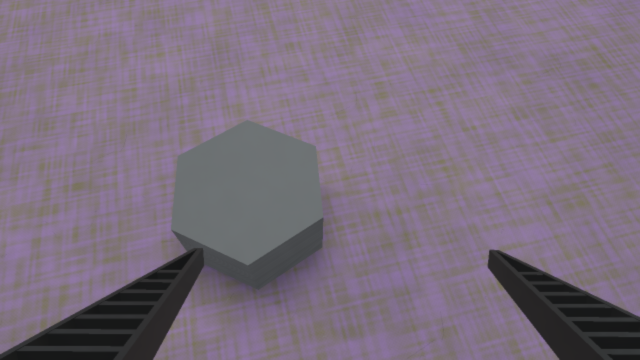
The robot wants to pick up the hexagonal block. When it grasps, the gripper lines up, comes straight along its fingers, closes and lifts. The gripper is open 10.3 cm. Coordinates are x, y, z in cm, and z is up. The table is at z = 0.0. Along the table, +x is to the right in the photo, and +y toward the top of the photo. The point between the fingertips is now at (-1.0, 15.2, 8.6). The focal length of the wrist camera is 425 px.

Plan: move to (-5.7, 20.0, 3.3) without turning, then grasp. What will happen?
It's held firmly, and lifts cleanly.

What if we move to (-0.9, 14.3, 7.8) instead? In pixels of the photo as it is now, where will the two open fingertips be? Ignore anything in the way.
(210, 288) and (490, 290)

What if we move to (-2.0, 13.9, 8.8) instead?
(167, 292) and (468, 294)

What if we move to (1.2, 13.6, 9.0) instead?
(259, 297) and (566, 299)

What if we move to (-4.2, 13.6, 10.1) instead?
(85, 290) and (414, 292)

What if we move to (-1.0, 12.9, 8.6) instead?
(194, 321) and (501, 323)

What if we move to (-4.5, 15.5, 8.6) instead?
(109, 249) and (391, 251)

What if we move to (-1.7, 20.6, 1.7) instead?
(233, 209) and (414, 210)

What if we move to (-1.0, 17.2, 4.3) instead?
(231, 248) and (449, 249)
